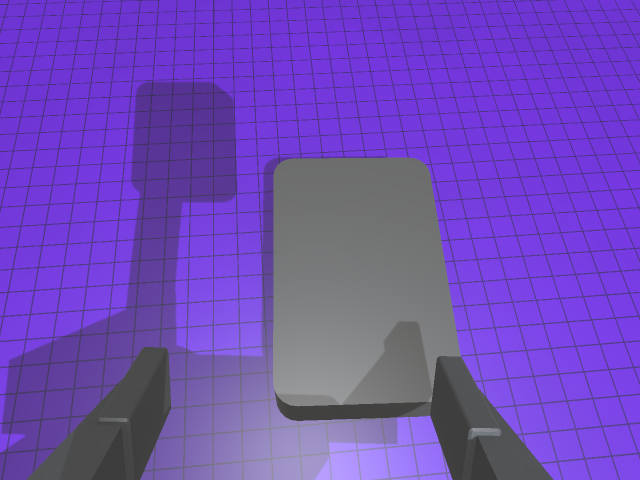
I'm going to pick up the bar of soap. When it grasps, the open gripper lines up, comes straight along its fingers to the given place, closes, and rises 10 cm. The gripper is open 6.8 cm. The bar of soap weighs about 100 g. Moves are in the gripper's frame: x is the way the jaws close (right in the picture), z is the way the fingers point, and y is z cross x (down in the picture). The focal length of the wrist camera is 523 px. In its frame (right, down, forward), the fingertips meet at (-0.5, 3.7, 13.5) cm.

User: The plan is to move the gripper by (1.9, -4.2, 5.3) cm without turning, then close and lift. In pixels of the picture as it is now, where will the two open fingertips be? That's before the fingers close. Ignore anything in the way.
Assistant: (265, 180) and (468, 188)

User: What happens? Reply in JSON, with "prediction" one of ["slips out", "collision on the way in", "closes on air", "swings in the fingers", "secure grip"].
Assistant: {"prediction": "closes on air"}

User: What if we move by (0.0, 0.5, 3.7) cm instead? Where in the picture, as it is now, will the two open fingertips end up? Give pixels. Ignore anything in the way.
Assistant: (200, 331) and (406, 338)

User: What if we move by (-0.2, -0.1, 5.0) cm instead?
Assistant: (203, 297) and (397, 303)

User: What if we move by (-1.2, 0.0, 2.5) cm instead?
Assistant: (150, 333) and (374, 340)

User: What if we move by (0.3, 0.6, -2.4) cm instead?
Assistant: (155, 462) and (466, 470)
